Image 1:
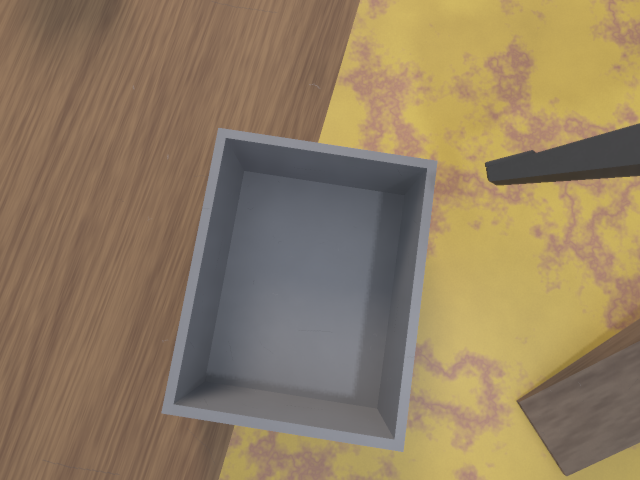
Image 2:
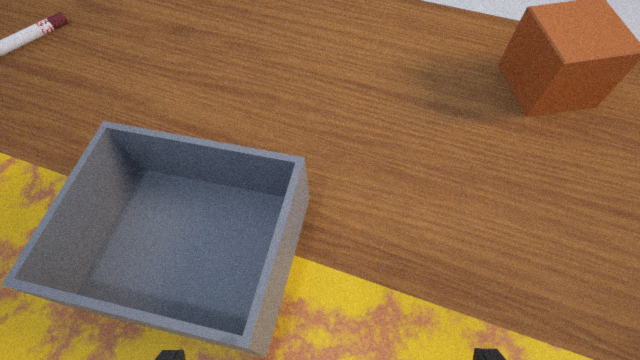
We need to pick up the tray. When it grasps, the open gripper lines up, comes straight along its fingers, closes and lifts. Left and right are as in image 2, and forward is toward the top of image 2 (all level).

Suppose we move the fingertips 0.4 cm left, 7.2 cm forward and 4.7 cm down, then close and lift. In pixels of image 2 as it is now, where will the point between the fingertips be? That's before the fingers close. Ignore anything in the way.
[320, 213]

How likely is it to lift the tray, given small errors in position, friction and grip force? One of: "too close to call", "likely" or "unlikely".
likely
